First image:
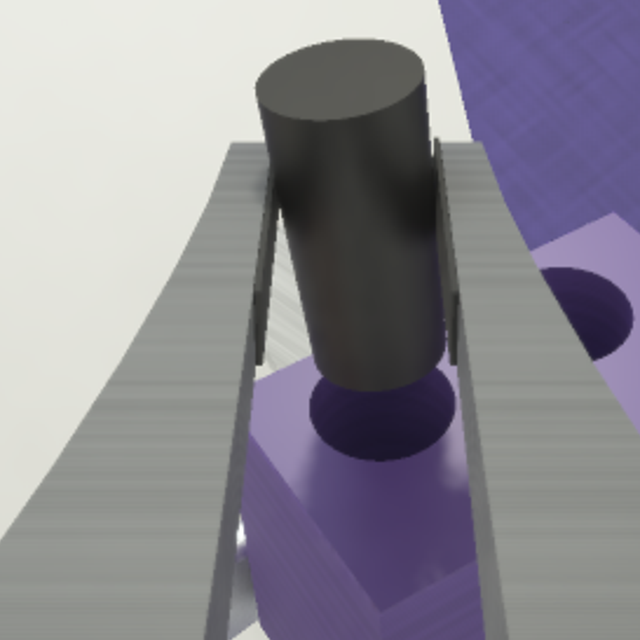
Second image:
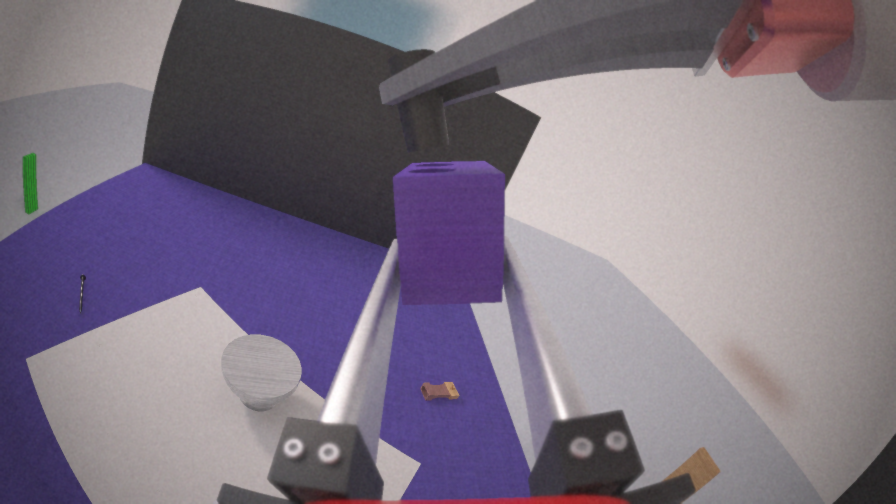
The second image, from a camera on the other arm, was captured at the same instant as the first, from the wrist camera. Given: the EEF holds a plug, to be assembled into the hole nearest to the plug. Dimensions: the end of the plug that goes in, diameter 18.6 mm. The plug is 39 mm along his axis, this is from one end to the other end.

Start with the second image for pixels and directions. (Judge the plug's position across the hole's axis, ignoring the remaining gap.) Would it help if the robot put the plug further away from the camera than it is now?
No
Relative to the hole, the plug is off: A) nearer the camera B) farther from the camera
B
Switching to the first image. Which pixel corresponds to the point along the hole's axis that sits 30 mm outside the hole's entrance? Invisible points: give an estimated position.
[369, 231]
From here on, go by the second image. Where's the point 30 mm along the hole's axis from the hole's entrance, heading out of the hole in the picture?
[429, 97]
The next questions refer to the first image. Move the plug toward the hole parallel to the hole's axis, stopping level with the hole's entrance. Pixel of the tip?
[383, 396]
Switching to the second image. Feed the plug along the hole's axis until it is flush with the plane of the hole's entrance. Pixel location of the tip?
[429, 170]
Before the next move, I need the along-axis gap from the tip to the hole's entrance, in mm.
9
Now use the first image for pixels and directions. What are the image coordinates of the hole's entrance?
[382, 403]
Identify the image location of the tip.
[379, 347]
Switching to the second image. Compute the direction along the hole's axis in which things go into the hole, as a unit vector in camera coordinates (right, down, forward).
[0.03, 0.95, 0.31]
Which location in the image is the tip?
[428, 148]
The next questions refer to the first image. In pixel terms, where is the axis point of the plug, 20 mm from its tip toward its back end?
[360, 217]
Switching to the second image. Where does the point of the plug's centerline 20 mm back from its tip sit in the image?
[419, 101]
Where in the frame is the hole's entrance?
[431, 170]
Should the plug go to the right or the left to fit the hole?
It should go to the right.
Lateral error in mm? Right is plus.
-1 mm
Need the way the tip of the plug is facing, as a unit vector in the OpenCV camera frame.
[0.17, 0.94, 0.30]
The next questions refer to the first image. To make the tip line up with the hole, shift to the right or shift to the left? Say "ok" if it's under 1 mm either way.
ok
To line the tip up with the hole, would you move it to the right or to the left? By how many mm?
0 mm
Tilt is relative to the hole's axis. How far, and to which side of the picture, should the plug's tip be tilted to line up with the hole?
3° to the left
